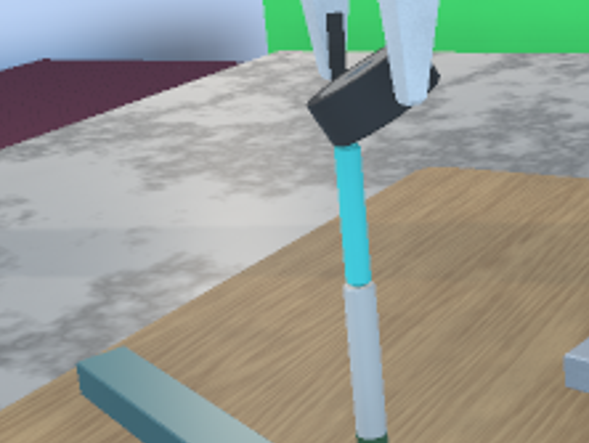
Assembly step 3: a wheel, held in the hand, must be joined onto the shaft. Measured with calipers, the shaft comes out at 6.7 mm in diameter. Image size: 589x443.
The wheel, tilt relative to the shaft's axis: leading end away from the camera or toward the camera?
toward
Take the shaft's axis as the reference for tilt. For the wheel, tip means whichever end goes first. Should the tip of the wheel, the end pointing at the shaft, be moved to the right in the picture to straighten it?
No
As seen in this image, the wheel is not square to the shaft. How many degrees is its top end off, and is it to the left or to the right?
29 degrees, to the left
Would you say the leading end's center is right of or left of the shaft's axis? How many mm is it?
right, 10.8 mm
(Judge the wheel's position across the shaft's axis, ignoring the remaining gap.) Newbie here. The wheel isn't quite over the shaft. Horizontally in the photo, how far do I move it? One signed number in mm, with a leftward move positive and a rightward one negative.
+10.8 mm
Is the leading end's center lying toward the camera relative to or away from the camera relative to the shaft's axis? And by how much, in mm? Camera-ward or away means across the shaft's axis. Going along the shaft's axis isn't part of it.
Can't tell exactly from this view: somewhere between 6.0 mm toward and 6.0 mm away. A closer look or another angle would help.
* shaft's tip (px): (346, 143)
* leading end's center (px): (387, 112)
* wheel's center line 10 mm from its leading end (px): (365, 79)
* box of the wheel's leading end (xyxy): [335, 76, 441, 149]
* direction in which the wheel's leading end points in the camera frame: [0.55, 0.81, 0.21]
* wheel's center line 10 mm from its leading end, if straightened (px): (385, 72)
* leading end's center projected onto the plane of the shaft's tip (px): (390, 142)
